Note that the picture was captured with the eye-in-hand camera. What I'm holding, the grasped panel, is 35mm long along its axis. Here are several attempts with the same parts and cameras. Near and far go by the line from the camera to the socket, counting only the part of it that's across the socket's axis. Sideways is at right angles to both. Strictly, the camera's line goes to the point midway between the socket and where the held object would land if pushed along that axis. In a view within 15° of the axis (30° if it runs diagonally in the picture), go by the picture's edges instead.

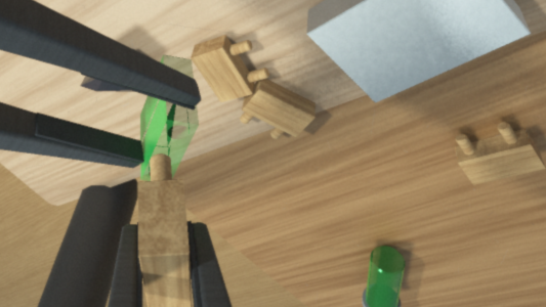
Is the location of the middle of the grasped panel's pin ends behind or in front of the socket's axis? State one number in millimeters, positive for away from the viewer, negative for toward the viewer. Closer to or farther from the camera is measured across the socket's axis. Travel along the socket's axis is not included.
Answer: +3.1
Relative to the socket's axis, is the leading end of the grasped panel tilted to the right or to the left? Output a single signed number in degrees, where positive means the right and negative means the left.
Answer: 0
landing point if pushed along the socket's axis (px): x=161, y=159

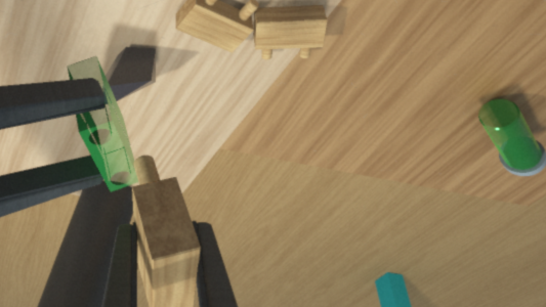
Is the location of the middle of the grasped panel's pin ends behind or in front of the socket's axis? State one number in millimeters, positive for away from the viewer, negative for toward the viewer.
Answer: +11.1
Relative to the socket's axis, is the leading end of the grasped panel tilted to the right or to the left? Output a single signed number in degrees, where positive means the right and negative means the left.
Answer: -1
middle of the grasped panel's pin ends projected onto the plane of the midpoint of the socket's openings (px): x=141, y=172

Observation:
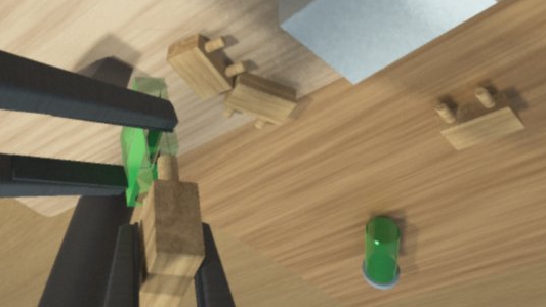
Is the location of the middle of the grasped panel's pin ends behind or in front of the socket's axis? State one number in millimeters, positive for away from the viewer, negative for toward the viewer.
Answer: +0.7
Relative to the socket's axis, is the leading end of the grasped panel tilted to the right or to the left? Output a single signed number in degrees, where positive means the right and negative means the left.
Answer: +6
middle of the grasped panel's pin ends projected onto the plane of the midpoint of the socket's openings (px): x=159, y=178

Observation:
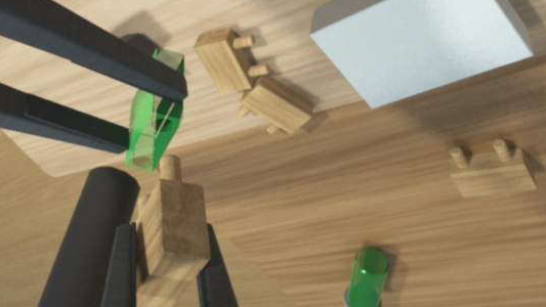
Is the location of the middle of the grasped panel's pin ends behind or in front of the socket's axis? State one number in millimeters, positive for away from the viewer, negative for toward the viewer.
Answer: +1.0
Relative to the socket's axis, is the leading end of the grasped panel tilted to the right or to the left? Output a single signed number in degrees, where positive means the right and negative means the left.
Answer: -5
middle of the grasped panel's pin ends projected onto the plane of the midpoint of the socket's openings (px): x=160, y=146

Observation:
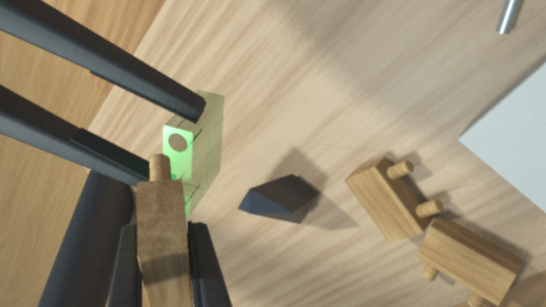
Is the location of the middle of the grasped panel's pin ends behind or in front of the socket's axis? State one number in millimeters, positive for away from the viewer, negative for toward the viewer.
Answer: -1.4
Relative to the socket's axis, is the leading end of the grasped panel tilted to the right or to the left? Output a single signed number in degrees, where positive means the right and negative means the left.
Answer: -34
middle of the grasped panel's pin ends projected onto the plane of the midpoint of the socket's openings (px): x=174, y=165

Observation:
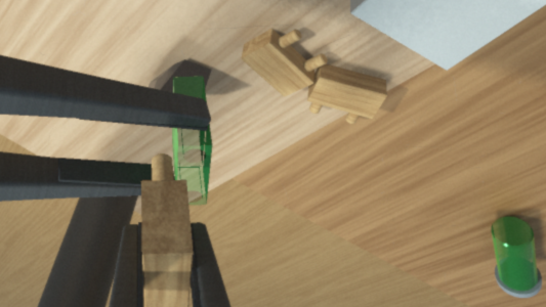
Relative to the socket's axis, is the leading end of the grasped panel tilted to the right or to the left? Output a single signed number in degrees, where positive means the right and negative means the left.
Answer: 0
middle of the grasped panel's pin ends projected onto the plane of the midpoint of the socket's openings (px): x=161, y=178

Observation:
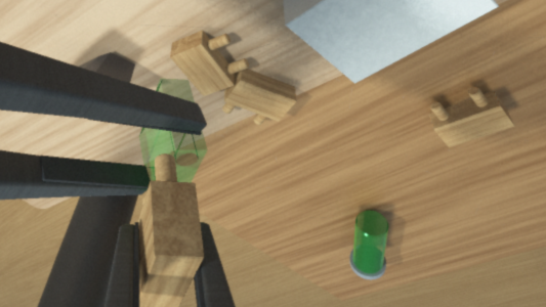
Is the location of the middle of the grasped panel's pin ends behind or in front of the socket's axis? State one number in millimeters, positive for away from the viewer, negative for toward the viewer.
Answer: -3.6
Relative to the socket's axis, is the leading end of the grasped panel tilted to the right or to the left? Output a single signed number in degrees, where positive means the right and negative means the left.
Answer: +6
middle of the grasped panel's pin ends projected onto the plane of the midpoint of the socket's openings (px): x=158, y=177

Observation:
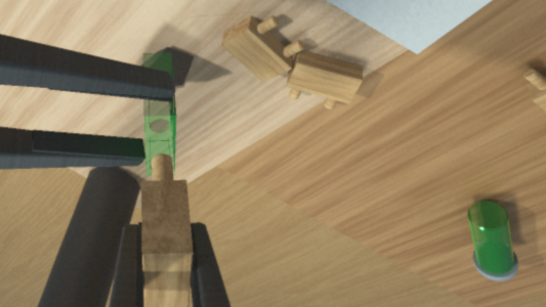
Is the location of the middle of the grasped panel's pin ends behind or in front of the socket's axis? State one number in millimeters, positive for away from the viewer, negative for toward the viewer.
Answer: 0.0
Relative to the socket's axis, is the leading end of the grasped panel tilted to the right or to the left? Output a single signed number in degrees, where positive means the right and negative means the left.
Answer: 0
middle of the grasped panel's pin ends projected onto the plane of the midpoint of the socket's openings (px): x=160, y=147
